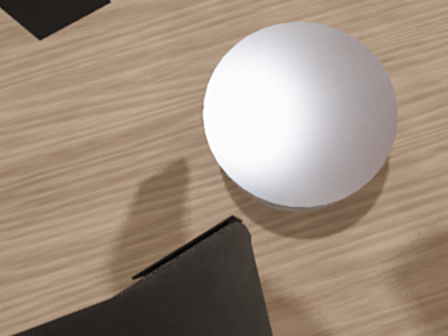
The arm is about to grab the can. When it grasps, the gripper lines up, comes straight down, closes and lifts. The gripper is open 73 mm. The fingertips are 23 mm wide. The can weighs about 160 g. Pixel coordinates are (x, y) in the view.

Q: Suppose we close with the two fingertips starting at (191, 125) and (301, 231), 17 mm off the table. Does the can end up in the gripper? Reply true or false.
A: false
